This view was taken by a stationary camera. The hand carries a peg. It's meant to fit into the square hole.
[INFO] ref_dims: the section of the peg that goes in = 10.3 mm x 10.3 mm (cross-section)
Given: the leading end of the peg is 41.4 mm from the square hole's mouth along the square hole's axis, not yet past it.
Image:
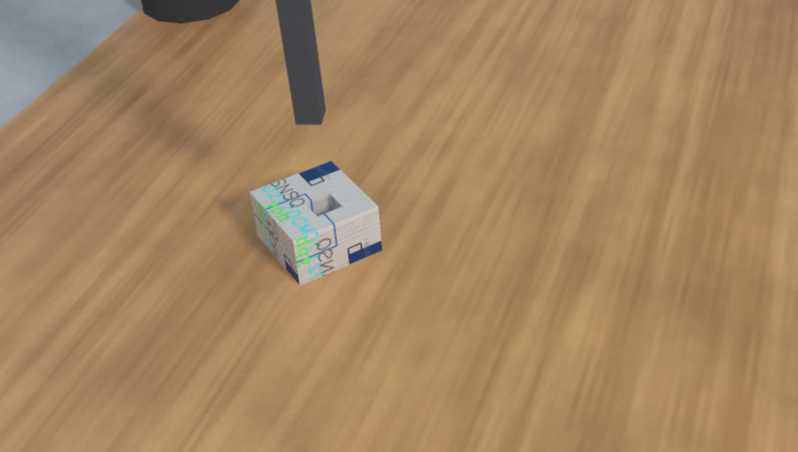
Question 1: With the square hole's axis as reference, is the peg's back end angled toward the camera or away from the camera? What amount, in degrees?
Toward, 2°
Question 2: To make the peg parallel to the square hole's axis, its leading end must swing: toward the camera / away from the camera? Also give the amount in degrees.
Toward, 2°
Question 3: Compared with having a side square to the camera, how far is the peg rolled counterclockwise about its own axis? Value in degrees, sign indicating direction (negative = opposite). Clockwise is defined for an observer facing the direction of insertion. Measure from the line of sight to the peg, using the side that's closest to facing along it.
-15
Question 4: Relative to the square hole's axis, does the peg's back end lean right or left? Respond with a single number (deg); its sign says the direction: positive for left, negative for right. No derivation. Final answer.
1
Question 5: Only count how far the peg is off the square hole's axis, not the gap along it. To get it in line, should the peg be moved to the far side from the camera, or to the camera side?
To the camera side, 1.9 mm.
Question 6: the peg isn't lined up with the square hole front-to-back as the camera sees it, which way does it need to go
forward, toward the camera
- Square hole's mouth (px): (323, 204)
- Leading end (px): (310, 117)
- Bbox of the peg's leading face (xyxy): [295, 109, 325, 124]
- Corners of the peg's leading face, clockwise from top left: (300, 109), (325, 109), (321, 124), (295, 124)
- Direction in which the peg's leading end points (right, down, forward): [0.07, 0.77, 0.64]
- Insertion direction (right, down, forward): [0.06, 0.79, 0.61]
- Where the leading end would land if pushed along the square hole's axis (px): (321, 202)
